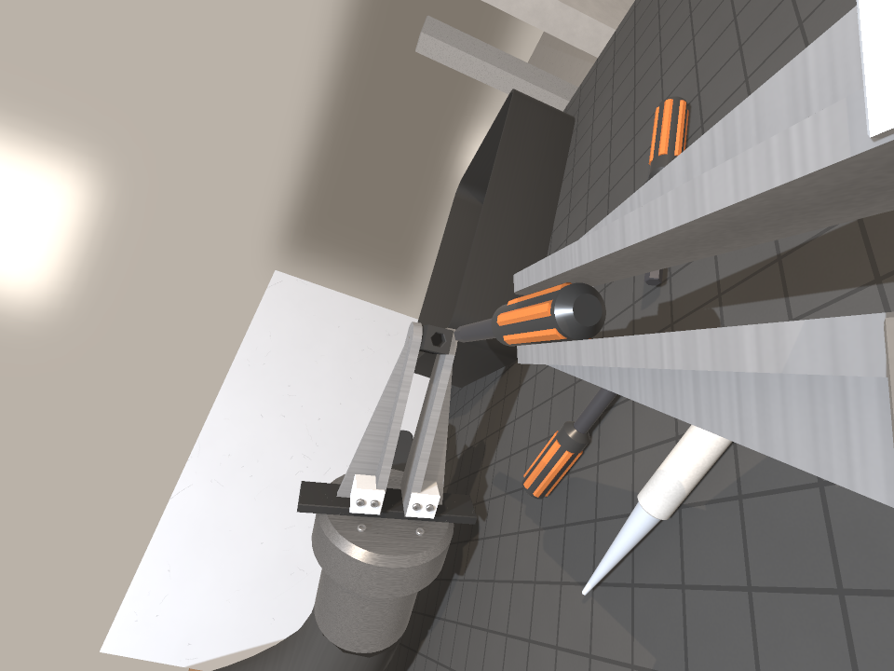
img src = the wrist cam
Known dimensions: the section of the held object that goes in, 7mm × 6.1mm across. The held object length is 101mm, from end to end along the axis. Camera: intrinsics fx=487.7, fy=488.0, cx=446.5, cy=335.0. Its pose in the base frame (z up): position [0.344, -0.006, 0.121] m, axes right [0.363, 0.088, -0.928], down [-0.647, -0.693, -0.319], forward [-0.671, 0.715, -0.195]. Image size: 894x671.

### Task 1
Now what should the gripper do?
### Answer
Roll the held object 4° anticlockwise, as seen from its rear end. Shift the held object 1.6 mm toward the bottom of the picture and 1.1 mm away from the viewer. Then slide it straight in.
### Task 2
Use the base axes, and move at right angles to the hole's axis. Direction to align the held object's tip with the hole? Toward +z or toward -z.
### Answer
-z
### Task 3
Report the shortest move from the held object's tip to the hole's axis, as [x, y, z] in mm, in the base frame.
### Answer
[-0.7, -0.7, -1.6]
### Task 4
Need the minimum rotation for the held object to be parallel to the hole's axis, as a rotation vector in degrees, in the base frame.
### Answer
[1, 2, -1]
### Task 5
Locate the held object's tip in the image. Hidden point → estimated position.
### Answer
x=460, y=334
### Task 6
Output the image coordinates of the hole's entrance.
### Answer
x=438, y=339
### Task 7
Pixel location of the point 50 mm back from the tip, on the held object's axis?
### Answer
x=504, y=326
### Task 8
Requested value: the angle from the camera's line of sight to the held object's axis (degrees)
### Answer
17°
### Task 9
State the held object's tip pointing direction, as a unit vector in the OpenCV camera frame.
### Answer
[-0.26, 0.05, 0.96]
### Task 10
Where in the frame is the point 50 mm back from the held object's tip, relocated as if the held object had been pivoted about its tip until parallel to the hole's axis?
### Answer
x=508, y=330
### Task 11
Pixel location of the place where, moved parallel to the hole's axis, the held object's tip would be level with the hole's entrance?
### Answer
x=436, y=336
